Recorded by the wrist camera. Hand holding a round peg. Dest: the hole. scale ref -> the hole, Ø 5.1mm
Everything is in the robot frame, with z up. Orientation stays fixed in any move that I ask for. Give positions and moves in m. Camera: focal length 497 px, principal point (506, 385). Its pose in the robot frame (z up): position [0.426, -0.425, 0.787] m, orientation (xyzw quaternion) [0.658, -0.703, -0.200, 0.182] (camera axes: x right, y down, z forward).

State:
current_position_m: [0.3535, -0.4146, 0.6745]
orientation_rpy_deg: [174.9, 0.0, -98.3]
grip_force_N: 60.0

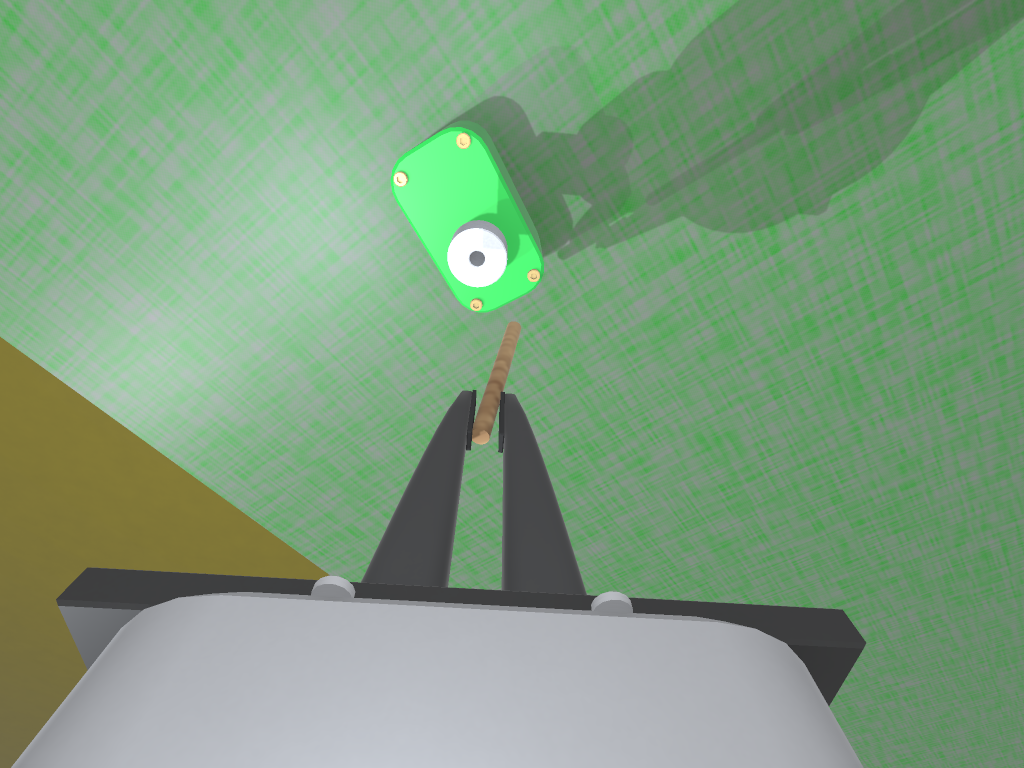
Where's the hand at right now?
[0.3535, -0.4146, 0.6745]
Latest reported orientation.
[174.9, 0.0, -98.3]
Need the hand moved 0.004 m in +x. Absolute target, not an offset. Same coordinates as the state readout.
[0.3575, -0.4146, 0.6745]
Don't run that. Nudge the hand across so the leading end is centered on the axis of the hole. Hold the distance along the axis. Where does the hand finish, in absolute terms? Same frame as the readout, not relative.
[0.3754, -0.4041, 0.6745]
